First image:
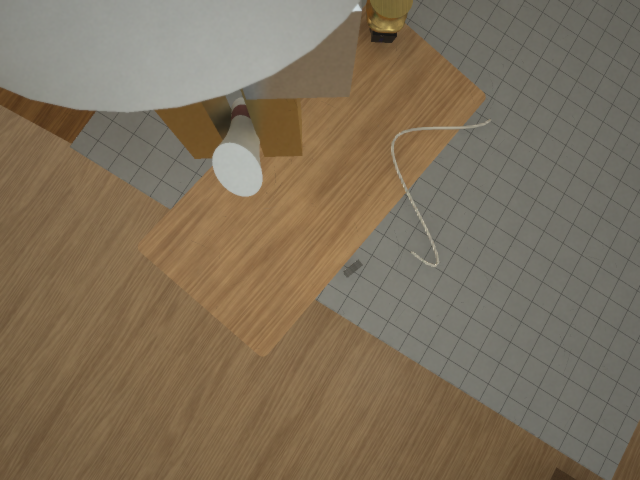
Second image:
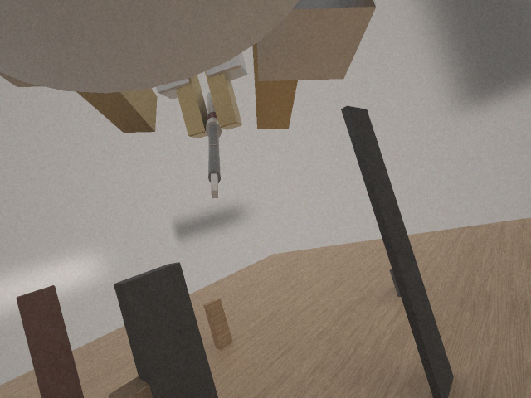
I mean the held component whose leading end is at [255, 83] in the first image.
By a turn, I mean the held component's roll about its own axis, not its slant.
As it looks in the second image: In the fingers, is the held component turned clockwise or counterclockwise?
Clockwise
